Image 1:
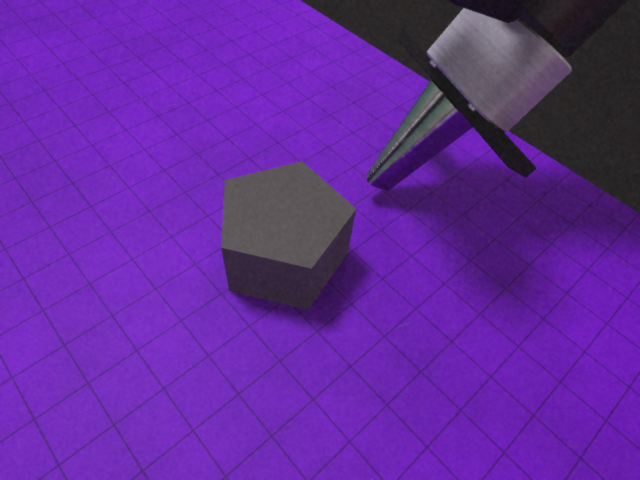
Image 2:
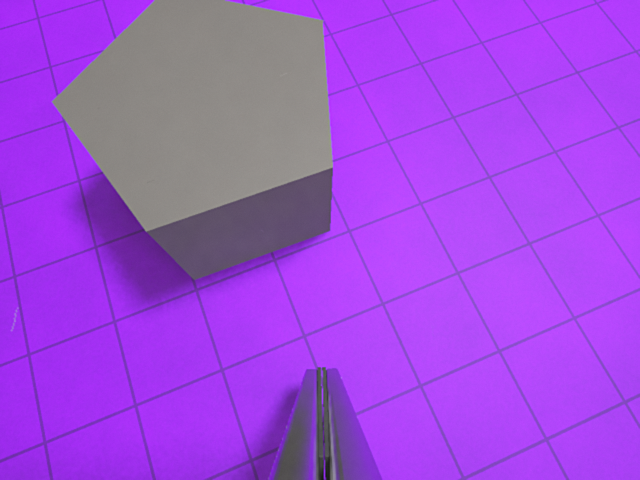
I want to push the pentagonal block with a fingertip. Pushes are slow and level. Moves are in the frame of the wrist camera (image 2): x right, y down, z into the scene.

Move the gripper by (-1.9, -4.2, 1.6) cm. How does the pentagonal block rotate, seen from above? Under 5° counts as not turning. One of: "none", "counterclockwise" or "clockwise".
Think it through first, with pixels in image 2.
The push goes from (322, 398) to (247, 210).
In image 2, it goes mostly up.
The center of mass is at (221, 139). Projected to the push's height, it's at (228, 158).
The push's line passes through the center of mass.
Pushing up, through the center of mass, slides it with almost no turn.
Answer: none
